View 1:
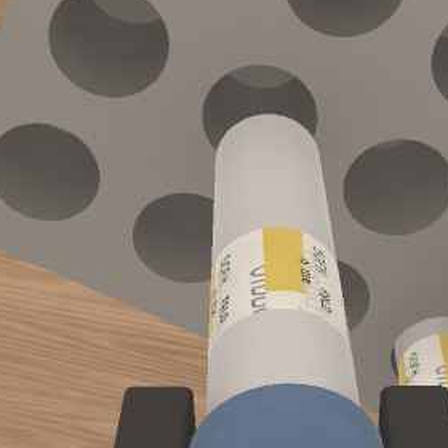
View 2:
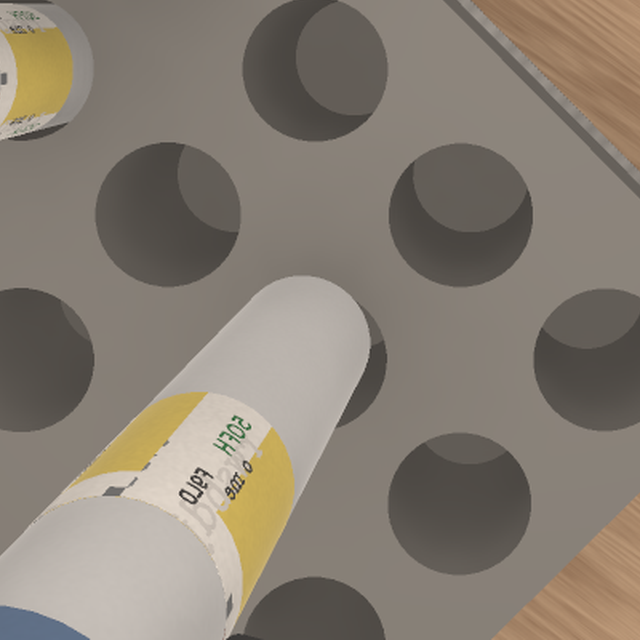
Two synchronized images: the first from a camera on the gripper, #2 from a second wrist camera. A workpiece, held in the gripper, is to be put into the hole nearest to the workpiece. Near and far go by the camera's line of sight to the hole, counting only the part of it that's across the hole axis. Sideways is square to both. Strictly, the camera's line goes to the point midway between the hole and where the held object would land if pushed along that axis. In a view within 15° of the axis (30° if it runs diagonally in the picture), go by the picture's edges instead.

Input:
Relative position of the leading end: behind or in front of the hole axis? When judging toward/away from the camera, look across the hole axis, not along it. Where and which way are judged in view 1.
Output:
Behind

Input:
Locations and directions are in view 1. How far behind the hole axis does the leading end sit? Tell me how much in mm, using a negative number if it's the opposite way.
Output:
6.2

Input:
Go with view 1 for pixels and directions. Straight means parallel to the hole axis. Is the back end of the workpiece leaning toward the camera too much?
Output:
Yes

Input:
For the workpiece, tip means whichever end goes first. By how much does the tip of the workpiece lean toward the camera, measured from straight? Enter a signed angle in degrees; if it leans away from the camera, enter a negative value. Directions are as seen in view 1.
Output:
-3°

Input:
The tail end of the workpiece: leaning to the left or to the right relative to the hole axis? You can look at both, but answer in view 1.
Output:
Right

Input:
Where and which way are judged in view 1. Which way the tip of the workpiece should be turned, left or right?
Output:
It should be turned to the right.
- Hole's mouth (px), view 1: x=259, y=118
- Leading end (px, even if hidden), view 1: x=267, y=160
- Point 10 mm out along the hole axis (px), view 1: x=258, y=138
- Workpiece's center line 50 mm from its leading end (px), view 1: x=274, y=279
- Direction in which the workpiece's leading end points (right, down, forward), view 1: [-0.03, -0.51, 0.86]
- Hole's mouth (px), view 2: x=314, y=360
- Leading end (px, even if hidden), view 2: x=304, y=339
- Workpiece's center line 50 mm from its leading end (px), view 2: x=205, y=478
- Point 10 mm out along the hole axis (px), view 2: x=303, y=379
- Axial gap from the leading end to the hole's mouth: 8.5 mm
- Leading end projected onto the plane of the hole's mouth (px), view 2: x=314, y=324
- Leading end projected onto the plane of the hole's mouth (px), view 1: x=267, y=142

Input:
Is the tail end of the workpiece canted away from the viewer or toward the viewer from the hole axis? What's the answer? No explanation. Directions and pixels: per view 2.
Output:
Away

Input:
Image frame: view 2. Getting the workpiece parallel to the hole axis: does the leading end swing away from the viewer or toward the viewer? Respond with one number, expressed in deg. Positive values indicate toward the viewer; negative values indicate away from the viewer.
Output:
-3

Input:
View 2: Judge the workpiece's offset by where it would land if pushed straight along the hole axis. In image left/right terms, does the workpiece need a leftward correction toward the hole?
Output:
No
